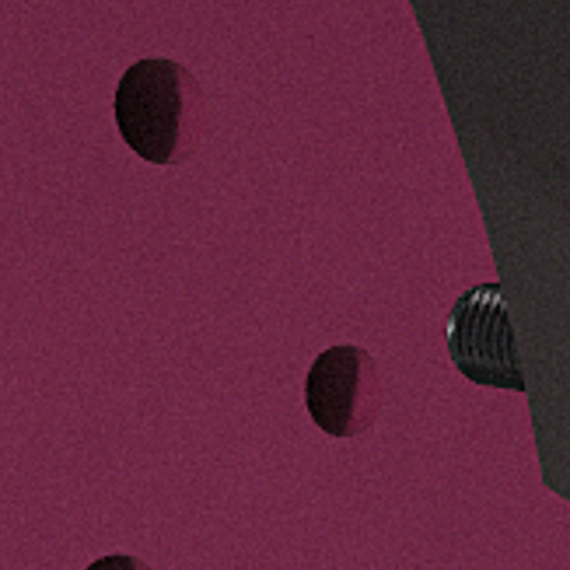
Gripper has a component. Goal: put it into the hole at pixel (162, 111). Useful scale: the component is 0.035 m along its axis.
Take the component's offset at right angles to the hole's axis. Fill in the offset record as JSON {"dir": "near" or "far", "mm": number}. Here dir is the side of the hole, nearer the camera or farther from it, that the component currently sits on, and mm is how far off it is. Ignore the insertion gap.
{"dir": "far", "mm": 10.9}

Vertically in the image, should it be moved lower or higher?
Higher

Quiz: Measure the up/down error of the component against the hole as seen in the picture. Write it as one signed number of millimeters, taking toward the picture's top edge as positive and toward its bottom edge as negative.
-14.7 mm
